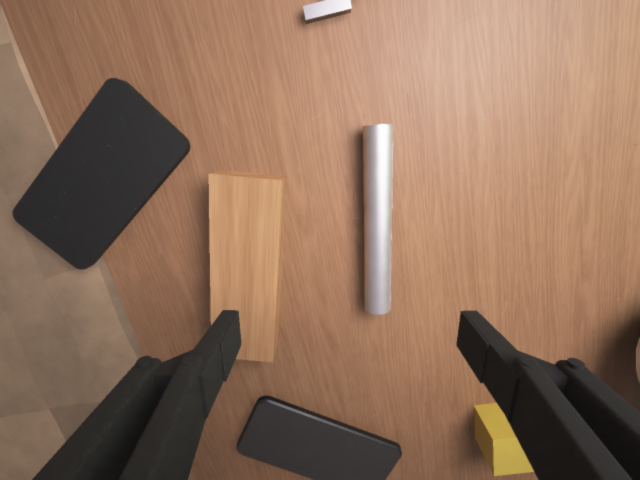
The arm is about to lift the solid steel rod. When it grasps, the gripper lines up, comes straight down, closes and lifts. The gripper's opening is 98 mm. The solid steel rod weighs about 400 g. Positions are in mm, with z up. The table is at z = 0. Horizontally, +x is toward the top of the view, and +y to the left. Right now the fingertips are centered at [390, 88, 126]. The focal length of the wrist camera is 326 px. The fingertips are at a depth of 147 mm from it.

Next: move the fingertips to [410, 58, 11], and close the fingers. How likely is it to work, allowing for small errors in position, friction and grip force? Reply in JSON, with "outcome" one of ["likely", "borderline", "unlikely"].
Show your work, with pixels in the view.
Open fingertips: [314, 224] and [442, 224]
Their height above the table: 11 mm
Way in: clear.
The fingers overlap it by 10 mm from their tips.
Width at the pads: 21 mm
Once gripped, the pads press on it about 5° from head-on.
Weight: about 400 g
Center of mass: [377, 224], 0 mm horizontally from the middle of where it's gripped
The pads can hold that.
Answer: {"outcome": "likely"}

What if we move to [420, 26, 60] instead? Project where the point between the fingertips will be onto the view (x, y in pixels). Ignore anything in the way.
[443, 228]

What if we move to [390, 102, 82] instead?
[319, 286]
